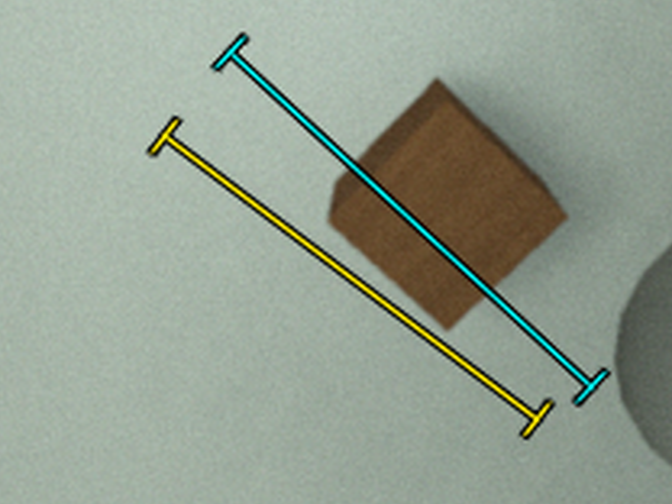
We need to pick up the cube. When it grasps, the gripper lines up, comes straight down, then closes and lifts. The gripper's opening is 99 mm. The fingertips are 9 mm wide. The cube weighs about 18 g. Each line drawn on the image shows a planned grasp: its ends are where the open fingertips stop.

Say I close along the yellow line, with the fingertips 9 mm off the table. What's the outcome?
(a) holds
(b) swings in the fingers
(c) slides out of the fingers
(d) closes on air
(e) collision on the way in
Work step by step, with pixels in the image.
Open fingertips: (164, 136) and (537, 419)
Way in: clear.
Between the pads: nothing. They close 5 mm to the side of it.
Answer: d
